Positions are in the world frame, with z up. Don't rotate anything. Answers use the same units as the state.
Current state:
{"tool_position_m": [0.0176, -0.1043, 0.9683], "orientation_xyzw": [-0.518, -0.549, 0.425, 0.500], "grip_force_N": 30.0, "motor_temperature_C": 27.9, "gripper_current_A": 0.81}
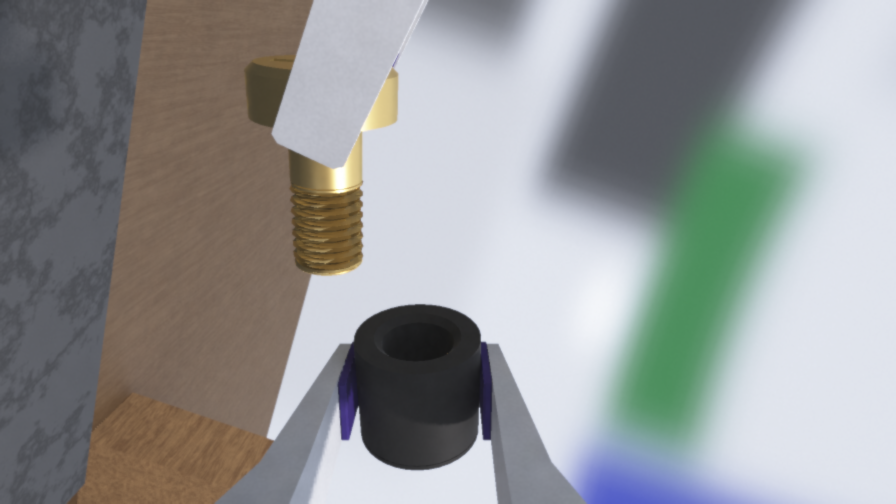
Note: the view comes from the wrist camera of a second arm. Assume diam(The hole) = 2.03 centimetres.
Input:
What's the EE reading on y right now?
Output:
-0.1043
